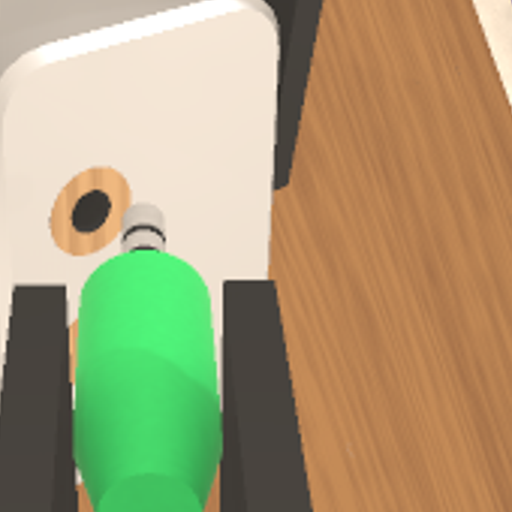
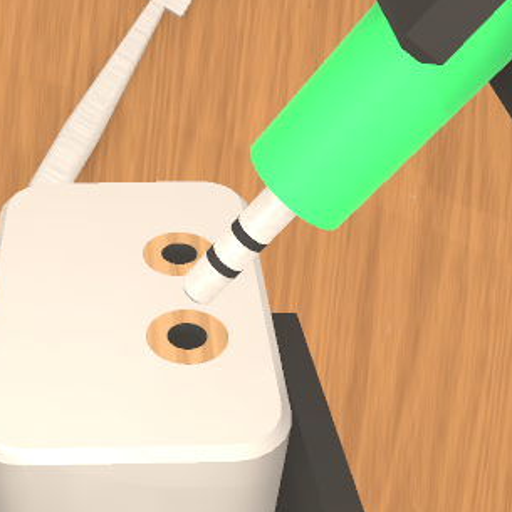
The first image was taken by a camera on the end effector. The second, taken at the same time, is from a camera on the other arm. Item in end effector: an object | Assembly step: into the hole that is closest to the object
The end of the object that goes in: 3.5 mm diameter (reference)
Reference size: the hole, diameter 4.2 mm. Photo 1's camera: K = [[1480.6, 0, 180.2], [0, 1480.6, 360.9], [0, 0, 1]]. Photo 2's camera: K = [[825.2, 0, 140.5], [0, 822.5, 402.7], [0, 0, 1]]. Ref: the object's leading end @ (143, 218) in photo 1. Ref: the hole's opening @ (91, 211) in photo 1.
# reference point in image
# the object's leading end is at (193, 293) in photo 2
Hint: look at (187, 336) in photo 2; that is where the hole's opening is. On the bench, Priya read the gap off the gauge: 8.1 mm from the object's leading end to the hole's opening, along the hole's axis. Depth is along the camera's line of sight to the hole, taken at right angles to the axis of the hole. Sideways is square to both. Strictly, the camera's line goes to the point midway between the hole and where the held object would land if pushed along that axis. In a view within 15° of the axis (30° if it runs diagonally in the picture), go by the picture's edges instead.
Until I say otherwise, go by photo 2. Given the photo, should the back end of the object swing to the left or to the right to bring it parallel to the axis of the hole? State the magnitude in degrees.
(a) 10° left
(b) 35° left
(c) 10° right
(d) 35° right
b
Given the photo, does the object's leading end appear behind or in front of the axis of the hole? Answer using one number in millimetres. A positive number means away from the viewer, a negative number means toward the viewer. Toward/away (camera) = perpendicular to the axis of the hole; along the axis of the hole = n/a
-3
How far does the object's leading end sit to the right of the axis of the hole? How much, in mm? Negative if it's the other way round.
0
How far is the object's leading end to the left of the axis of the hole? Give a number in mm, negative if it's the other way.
0
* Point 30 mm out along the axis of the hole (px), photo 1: (314, 374)
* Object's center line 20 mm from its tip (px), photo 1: (146, 351)
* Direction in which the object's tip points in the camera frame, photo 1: [-0.03, -0.56, 0.83]
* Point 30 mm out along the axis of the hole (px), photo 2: (202, 43)
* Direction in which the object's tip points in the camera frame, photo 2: [-0.57, 0.56, 0.60]
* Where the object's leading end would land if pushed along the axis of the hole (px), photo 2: (190, 356)
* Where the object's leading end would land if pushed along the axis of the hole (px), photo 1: (89, 180)
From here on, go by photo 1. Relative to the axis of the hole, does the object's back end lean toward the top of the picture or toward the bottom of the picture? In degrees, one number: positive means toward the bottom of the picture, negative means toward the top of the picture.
23
